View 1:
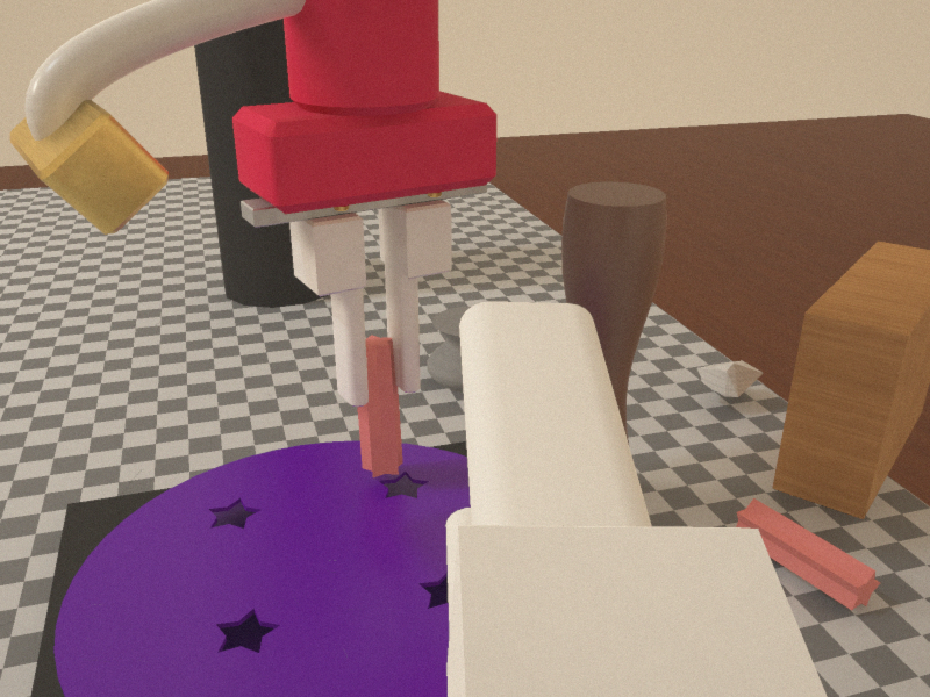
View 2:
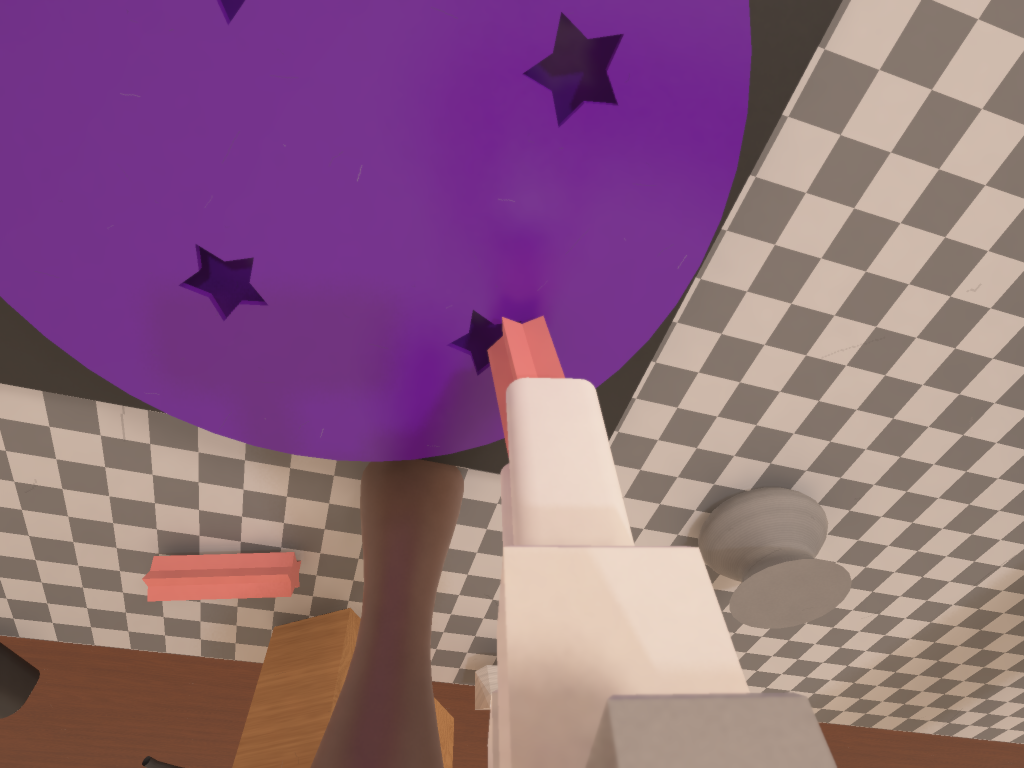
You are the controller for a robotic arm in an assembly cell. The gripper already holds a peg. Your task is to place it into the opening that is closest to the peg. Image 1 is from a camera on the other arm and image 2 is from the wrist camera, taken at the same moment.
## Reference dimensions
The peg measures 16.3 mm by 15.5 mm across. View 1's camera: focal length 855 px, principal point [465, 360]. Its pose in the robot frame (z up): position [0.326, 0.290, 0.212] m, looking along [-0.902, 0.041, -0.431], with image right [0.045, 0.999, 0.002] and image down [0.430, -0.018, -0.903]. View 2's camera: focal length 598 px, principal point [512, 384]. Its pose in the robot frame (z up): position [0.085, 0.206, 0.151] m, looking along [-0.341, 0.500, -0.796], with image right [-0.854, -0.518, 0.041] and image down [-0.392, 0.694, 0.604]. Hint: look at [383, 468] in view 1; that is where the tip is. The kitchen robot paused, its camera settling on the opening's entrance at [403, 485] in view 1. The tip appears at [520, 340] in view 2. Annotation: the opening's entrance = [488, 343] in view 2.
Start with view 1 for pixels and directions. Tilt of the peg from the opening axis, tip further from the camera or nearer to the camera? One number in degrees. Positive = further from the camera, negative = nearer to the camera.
-6
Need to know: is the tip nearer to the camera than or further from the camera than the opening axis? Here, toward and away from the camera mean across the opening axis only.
Further
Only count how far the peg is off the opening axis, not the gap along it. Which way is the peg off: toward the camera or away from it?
Away from the camera, 5.1 mm.
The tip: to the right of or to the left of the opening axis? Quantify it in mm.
Left, 7.5 mm
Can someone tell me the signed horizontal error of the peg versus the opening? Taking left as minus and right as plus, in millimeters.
-7.5 mm
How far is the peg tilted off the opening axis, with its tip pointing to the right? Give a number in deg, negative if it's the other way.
+1
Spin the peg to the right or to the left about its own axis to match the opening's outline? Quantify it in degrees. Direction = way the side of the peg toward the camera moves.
Left, 13°
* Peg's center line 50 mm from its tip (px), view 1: [374, 349]
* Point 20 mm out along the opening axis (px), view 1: [401, 442]
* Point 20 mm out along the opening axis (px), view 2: [489, 391]
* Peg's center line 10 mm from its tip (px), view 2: [527, 364]
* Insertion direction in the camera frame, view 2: [-0.04, -0.60, 0.80]
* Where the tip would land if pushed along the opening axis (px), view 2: [519, 329]
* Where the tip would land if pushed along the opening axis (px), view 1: [384, 479]
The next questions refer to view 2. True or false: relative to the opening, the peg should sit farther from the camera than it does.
True
